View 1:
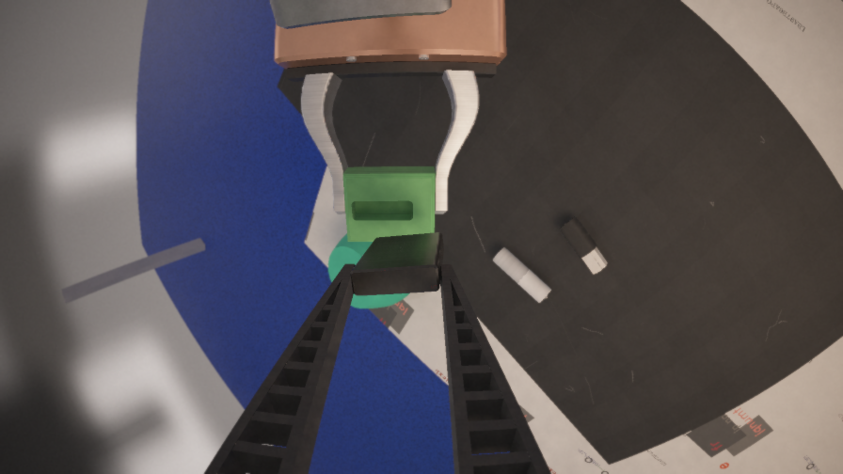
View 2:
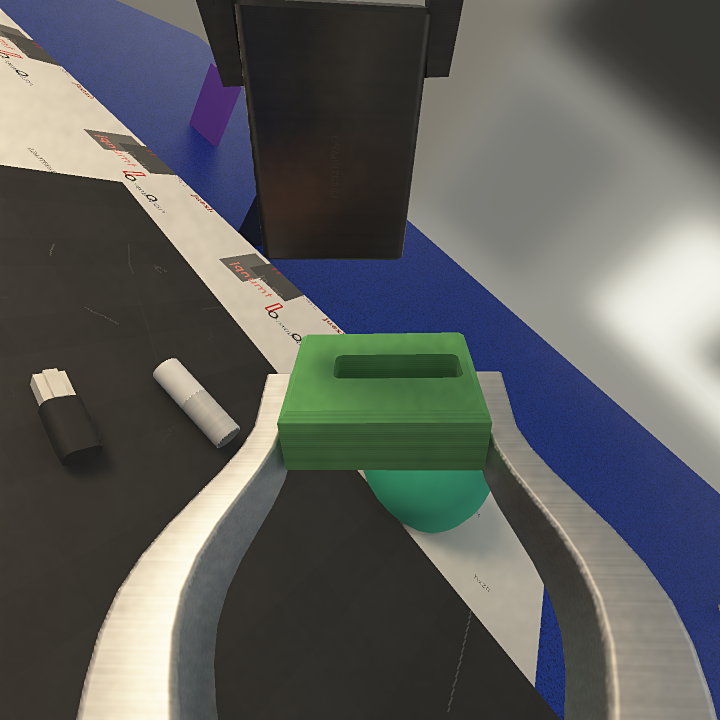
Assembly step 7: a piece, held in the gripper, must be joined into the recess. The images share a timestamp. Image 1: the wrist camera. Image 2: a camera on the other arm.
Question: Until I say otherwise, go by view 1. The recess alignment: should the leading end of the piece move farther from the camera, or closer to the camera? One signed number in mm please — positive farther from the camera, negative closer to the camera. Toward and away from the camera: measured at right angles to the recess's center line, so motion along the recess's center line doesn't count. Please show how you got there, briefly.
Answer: View 1: leading end at [409, 244], recess at [382, 210]
View 2: leading end at [333, 250], recess at [396, 365]
Let g be the gap along the axis, d the offset away from view 1's camera, and s the offset to the right in view 1
s ≈ 14.9 mm
In view 1 it looks 11.2 mm out along the axis: 0.36 g + 0.93 d - 0.1 s = 11.2
In view 2 it looks 25.3 mm out along the axis: 0.83 g + 0.55 d + 0.08 s = 25.3
Solving: g = 26.9 mm, d = 3.2 mm
Answer: -3.2
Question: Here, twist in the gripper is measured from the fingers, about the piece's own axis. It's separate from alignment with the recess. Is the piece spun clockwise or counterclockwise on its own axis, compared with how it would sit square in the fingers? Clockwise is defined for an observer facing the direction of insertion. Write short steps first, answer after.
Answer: Across its leading end, its midline runs from [377, 247] to [441, 242]
Square in the fingers, that would run from [377, 244] to [441, 245]
So it's rolled about 6° counterclockwise
Answer: counterclockwise
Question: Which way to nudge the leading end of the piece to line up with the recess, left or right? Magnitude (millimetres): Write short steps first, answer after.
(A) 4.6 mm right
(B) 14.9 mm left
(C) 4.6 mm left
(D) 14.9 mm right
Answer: Leading end at [409, 244], recess at [382, 210]
Gap along the axis ≈ 27.0 mm
Pushed straight in, it lands at [410, 221]
Its miss has a component of 29.9 px right
Scale that way ≈ 2.01 px/mm
Offset = 29.9 / 2.01 = 14.9 mm
Answer: B
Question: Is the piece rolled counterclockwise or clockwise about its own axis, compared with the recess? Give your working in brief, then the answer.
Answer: Across its leading end, its midline runs from [377, 247] to [441, 242]
Matched to the recess, that would run from [377, 243] to [441, 246]
So it's rolled about 7° counterclockwise
Answer: counterclockwise
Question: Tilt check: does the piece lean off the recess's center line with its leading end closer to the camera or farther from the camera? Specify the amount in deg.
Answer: farther, 8 degrees
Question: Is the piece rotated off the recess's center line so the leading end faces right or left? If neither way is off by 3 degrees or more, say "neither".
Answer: right
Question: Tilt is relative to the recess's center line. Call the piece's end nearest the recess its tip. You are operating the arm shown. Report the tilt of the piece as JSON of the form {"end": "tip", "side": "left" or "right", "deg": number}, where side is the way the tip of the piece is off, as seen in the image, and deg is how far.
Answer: {"end": "tip", "side": "right", "deg": 7}
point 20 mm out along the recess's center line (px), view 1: [378, 226]
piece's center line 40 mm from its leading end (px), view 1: [394, 279]
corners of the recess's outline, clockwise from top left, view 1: [351, 201], [413, 200], [413, 220], [352, 220]
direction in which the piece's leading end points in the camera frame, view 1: [0.09, -0.27, 0.96]
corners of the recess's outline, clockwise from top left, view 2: [336, 355], [457, 353], [464, 377], [332, 378]
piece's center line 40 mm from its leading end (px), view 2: [334, 21]
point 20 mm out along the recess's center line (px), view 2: [397, 289]
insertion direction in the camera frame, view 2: [0.04, 0.84, 0.55]
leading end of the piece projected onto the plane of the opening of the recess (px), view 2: [341, 353]
